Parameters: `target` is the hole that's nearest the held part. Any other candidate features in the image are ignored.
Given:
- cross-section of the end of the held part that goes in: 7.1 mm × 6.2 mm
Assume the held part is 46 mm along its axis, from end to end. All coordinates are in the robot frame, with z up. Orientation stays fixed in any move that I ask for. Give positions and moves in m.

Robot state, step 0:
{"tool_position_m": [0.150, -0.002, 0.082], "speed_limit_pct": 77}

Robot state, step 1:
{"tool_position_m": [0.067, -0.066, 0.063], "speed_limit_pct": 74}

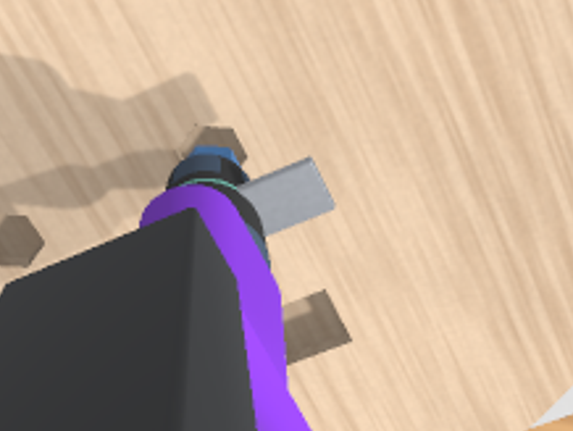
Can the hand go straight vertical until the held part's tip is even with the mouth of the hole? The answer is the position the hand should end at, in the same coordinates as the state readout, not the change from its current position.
[0.067, -0.066, 0.060]
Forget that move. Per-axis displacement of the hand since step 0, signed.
[-0.083, -0.064, -0.019]
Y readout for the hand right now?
-0.066
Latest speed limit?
74%
